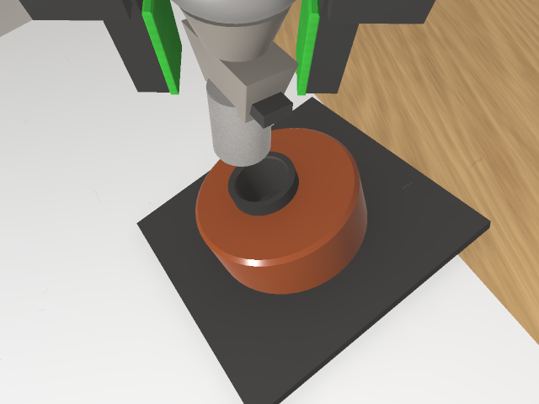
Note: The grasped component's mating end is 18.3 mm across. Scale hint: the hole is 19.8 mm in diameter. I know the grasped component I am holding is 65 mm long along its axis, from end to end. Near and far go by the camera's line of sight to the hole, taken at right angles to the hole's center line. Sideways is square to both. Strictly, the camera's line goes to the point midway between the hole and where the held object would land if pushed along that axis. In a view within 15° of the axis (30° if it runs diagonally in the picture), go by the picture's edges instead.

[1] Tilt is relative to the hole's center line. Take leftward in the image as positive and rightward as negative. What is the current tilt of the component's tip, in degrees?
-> 17°
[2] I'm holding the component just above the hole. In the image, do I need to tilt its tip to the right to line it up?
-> Yes
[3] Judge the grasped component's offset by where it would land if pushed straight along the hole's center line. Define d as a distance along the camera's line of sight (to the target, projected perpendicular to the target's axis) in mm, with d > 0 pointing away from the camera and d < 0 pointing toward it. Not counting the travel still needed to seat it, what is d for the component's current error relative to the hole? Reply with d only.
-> -4
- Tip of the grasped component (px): [242, 146]
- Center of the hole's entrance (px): [261, 178]
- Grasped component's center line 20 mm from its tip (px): [239, 96]
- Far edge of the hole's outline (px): [252, 161]
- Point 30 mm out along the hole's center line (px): [231, 118]
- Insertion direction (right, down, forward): [0.29, 0.57, 0.77]
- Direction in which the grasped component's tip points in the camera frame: [-0.02, 0.60, 0.80]
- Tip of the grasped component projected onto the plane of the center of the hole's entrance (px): [262, 185]
